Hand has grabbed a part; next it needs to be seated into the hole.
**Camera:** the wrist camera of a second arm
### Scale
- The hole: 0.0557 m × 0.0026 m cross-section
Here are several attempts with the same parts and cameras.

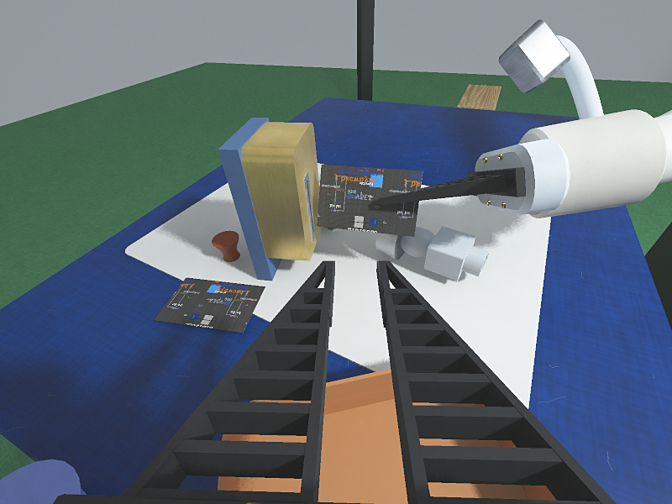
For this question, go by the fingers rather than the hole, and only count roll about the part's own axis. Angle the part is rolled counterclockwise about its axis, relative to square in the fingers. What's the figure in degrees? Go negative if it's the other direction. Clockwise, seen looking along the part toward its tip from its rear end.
-2
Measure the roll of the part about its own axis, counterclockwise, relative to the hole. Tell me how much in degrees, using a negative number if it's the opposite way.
-31
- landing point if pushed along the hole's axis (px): (312, 195)

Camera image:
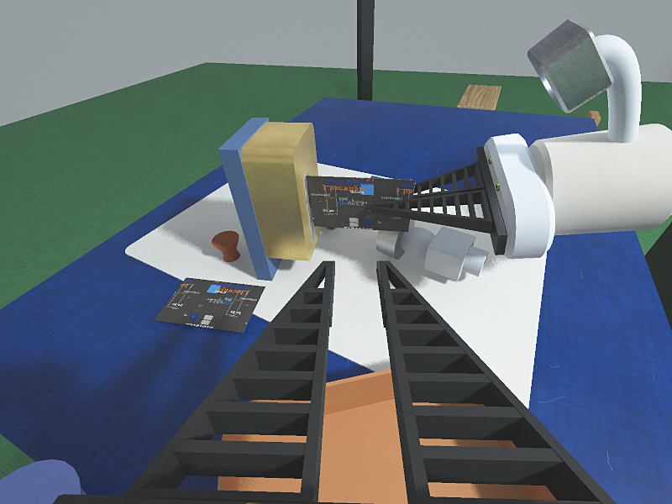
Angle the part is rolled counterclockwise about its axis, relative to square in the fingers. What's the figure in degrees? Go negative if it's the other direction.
0
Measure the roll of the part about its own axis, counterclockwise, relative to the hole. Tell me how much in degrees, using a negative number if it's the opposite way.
+6
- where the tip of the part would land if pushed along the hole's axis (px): (310, 202)

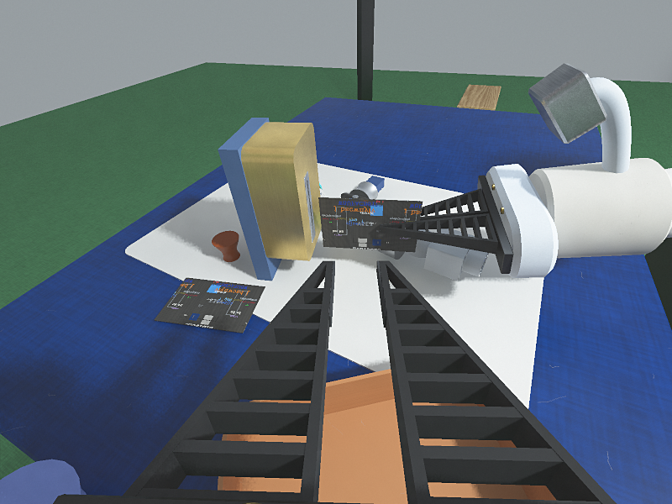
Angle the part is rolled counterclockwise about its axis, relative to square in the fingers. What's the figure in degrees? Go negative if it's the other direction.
0
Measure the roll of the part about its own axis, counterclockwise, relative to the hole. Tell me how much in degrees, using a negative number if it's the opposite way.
0
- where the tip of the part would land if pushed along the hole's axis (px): (312, 222)

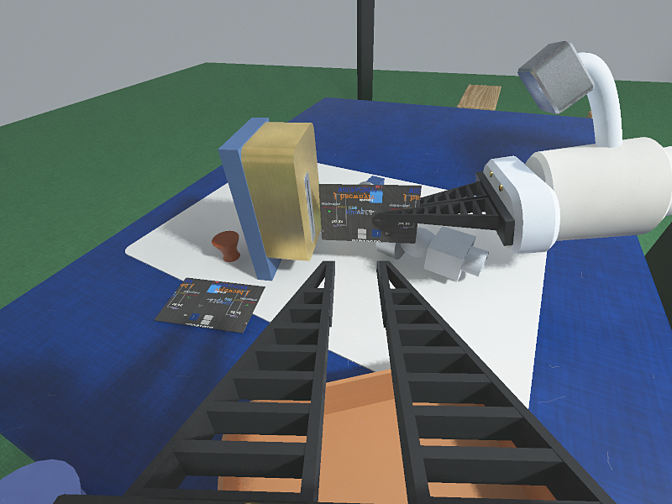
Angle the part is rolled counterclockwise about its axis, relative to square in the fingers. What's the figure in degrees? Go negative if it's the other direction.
0
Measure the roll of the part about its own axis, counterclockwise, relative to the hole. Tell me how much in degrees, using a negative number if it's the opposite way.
-10
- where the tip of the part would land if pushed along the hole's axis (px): (312, 212)

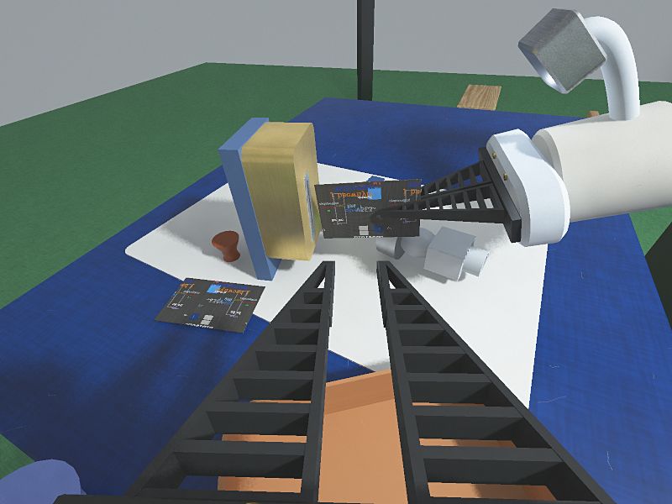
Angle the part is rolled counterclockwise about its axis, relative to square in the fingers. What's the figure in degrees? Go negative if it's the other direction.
-3
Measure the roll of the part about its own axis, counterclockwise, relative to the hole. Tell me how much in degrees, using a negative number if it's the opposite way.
-3
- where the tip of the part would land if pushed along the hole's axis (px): (310, 212)

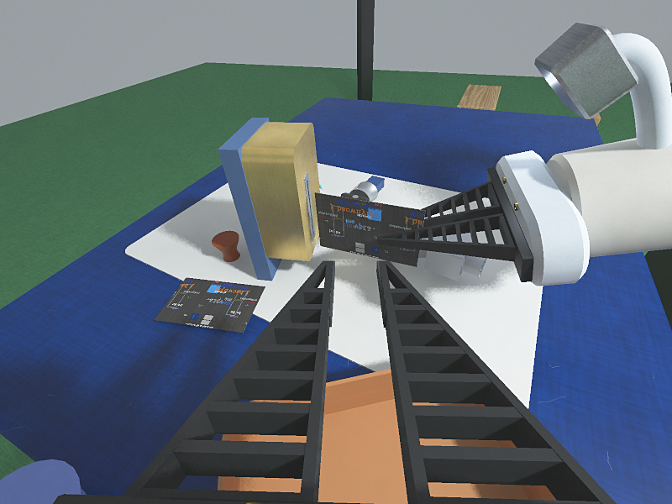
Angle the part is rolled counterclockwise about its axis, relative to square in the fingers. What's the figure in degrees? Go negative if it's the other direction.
0
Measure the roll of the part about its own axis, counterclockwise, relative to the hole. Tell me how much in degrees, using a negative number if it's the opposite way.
0
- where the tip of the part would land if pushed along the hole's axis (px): (306, 220)

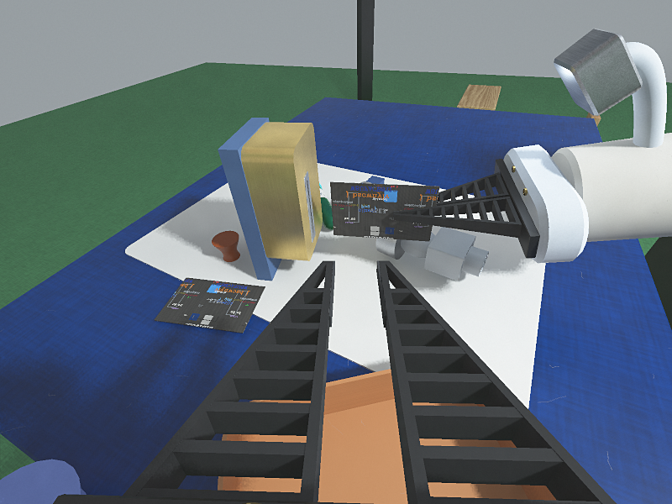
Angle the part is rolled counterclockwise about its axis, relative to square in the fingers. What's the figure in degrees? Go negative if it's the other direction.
0
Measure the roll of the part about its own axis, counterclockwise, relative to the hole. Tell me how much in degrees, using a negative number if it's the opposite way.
0
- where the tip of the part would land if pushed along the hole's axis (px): (310, 209)

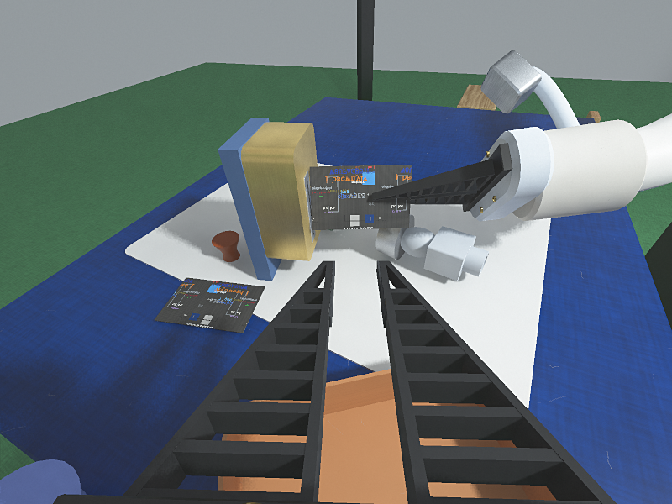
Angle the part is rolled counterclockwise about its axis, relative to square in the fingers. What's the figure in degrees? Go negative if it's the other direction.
+25
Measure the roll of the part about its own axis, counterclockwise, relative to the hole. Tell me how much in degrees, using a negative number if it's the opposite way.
-23
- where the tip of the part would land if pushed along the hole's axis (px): (309, 199)
